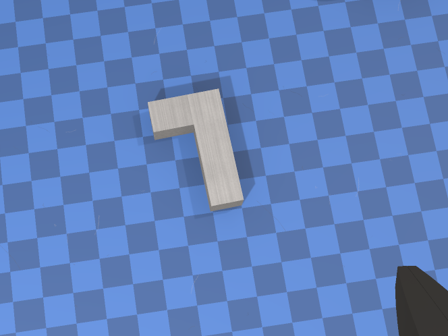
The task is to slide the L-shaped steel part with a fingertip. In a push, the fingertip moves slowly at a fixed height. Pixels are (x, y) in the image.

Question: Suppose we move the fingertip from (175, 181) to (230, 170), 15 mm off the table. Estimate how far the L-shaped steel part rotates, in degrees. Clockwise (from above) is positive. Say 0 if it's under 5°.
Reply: -27
